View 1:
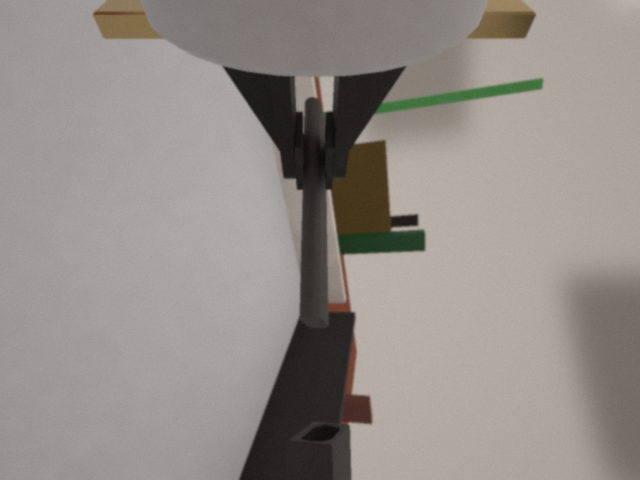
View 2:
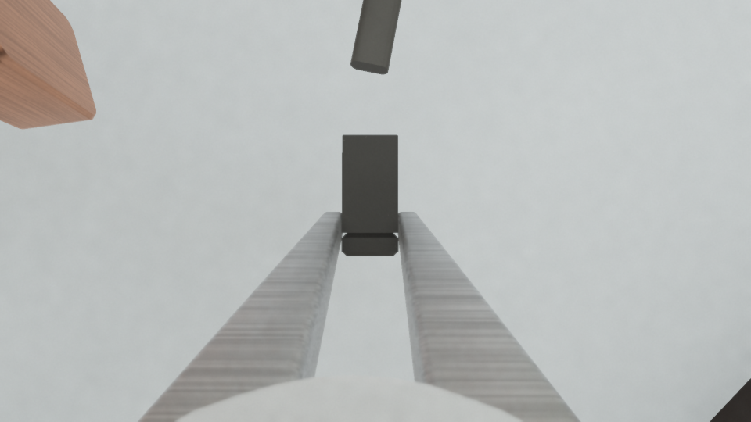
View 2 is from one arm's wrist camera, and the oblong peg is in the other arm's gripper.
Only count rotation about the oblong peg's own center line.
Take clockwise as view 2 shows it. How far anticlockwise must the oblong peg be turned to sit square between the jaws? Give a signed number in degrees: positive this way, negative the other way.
-15.0
